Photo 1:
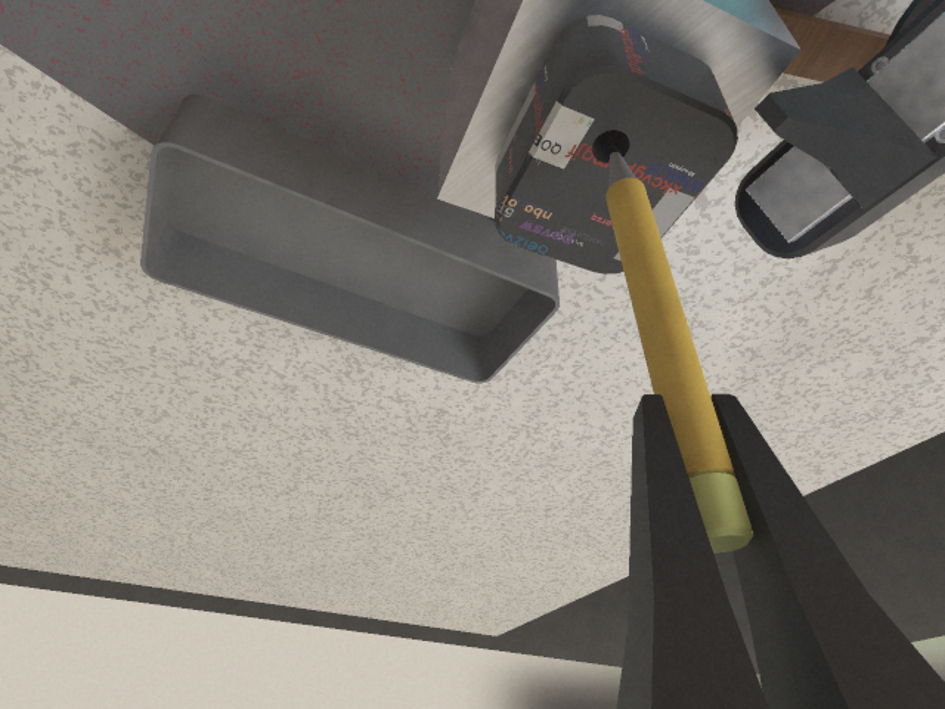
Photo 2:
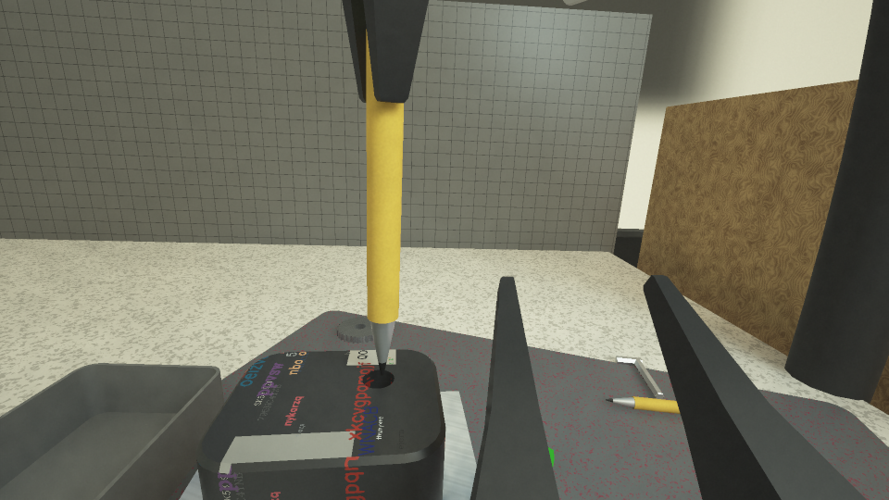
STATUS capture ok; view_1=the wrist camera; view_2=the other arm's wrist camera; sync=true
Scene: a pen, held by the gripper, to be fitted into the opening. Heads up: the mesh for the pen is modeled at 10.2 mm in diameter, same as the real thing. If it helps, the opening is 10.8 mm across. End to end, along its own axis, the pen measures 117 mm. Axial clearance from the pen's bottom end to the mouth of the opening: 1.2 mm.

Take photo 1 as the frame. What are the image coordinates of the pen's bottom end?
(611, 145)
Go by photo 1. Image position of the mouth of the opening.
(610, 147)
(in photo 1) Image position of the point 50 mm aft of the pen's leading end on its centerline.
(645, 266)
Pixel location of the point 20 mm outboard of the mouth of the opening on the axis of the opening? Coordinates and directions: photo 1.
(619, 189)
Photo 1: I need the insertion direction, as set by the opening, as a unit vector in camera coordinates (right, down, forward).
[0.03, -0.79, 0.61]
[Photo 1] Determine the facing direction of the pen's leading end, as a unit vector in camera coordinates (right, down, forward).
[-0.02, -0.79, 0.61]
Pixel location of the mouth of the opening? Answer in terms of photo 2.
(378, 378)
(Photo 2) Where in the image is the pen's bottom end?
(382, 374)
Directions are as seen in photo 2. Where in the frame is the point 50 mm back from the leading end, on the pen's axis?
(383, 235)
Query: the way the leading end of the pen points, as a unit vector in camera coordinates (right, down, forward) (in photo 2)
[-0.06, 0.95, 0.31]
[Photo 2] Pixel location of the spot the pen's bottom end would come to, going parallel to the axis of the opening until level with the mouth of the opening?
(382, 377)
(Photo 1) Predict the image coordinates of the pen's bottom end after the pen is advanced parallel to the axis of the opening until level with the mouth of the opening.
(611, 142)
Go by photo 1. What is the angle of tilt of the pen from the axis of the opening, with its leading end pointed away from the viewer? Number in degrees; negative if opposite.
-1
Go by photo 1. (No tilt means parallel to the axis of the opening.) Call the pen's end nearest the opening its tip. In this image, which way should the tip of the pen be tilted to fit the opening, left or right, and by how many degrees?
Right, 2 degrees
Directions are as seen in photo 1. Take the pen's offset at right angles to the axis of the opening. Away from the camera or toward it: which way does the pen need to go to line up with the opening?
away
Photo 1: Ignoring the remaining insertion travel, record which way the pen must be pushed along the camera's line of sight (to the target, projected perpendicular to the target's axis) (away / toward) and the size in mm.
Away, 1.4 mm
